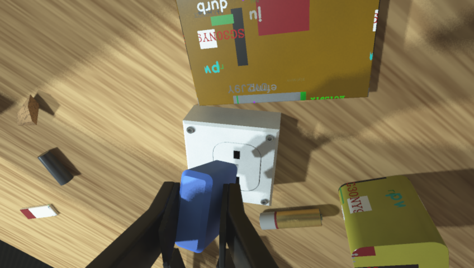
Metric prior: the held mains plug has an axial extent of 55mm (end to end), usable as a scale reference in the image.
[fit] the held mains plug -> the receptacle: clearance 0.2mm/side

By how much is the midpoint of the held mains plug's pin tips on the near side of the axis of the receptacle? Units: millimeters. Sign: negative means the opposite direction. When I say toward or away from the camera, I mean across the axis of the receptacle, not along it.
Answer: -1
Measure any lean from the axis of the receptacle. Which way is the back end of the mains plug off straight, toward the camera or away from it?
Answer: Toward the camera, by 25°.
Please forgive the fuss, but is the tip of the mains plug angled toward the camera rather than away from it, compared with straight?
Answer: No
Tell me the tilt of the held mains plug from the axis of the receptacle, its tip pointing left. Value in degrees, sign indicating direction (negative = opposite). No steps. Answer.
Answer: -16
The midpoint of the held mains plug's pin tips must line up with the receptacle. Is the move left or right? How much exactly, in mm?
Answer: left, 1 mm
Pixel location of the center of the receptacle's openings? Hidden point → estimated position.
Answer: [236, 167]
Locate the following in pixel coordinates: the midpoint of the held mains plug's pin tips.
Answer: [232, 185]
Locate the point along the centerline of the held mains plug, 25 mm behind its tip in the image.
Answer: [217, 195]
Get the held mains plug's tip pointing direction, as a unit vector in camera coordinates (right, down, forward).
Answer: [0.34, -0.05, 0.94]
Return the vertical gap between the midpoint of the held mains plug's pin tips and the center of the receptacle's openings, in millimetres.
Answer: 16 mm
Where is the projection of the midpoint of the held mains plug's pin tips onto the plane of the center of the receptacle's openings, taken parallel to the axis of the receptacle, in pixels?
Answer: [237, 169]
